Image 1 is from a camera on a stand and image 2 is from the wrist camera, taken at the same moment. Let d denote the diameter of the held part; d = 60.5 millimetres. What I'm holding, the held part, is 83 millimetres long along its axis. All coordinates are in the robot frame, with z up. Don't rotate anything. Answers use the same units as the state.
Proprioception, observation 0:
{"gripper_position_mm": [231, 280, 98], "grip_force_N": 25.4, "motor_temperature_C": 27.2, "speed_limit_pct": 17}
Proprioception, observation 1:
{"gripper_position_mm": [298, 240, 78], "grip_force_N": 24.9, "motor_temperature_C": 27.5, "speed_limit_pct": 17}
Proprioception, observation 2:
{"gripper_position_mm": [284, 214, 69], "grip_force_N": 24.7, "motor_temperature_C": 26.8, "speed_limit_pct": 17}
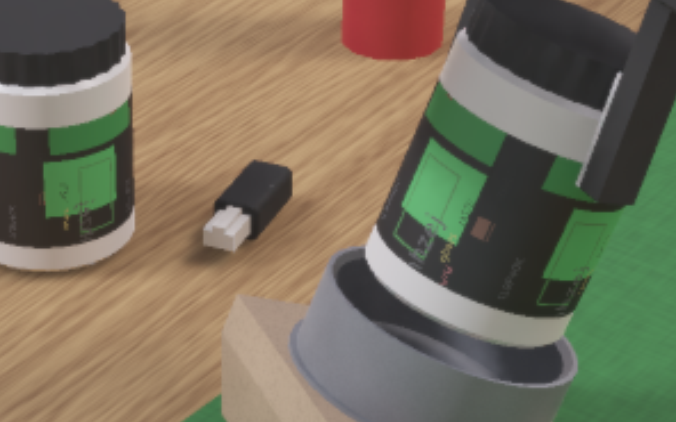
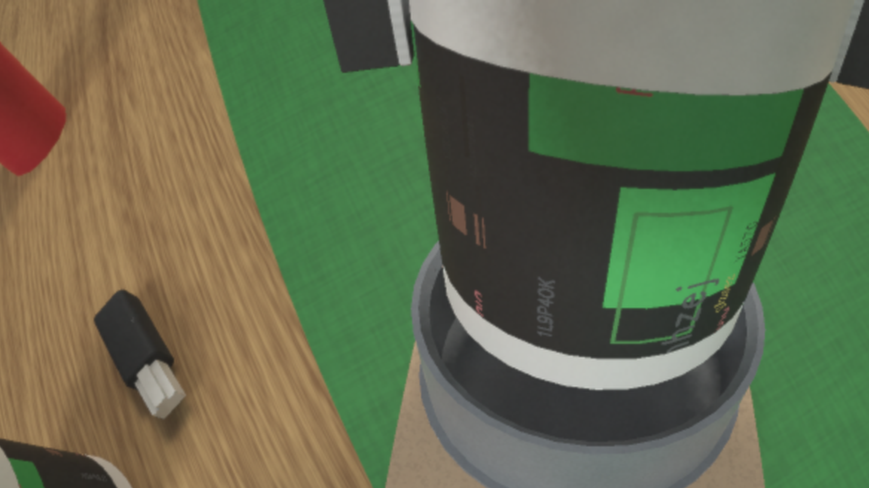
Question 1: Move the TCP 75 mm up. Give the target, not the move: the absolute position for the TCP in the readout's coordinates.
[284, 214, 144]
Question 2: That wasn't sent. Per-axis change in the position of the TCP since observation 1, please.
[-14, -26, -9]
